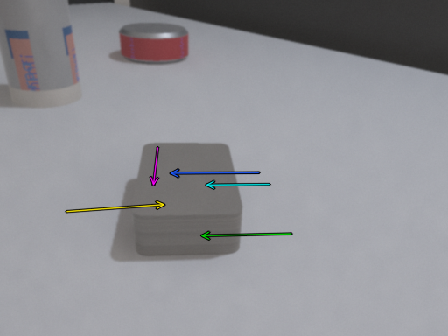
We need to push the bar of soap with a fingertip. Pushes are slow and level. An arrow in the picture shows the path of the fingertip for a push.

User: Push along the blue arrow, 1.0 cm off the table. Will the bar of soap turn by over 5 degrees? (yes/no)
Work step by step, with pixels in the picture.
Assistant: The push goes from (258, 172) to (171, 173).
In the picture, it goes mostly left.
The center of mass is at (187, 192).
The push's line passes above the center of mass.
Pushing left, above the center of mass, turns it counterclockwise.
Answer: yes
